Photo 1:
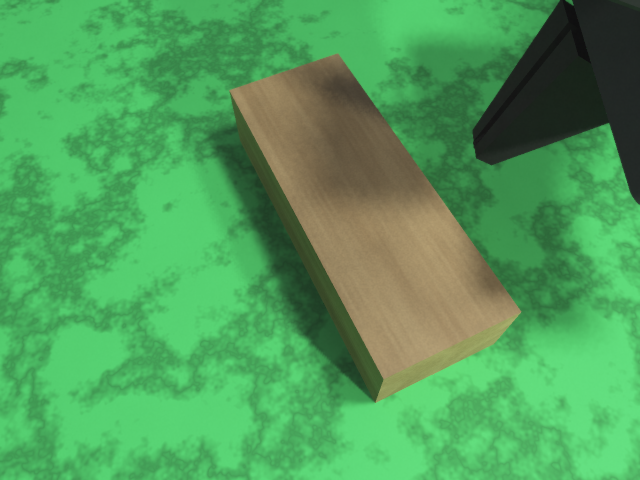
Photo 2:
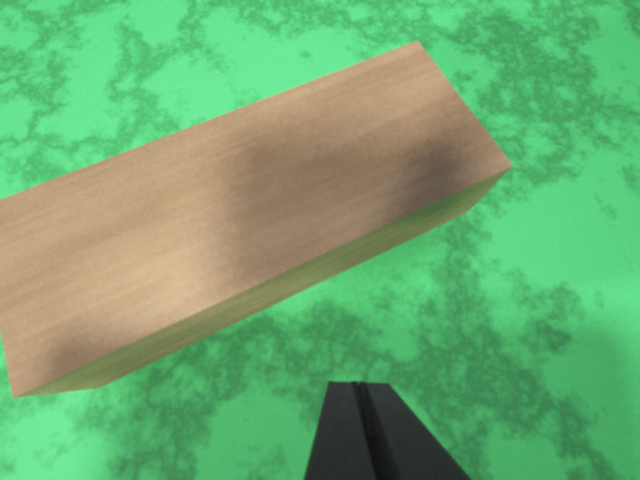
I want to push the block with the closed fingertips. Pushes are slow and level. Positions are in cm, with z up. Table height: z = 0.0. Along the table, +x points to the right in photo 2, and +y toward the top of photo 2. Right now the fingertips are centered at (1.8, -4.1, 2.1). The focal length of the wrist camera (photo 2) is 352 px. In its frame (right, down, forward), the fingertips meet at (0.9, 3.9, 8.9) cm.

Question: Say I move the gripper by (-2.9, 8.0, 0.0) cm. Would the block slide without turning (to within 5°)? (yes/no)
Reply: no
